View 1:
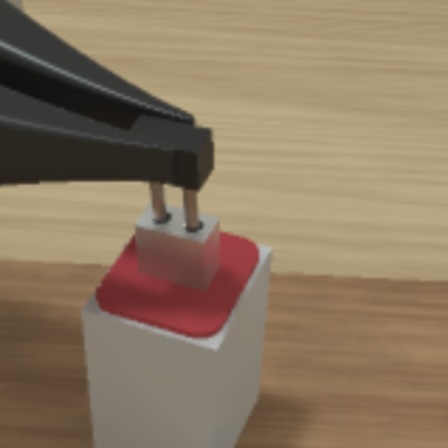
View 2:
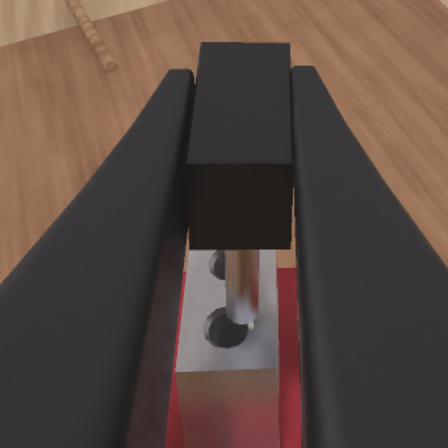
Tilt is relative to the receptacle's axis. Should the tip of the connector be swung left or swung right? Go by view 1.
It should be swung left.

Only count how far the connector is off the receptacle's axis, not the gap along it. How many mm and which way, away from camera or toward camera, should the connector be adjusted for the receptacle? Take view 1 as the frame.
2.2 mm away from the camera.

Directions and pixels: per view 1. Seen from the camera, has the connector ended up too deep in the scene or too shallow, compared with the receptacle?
Too shallow
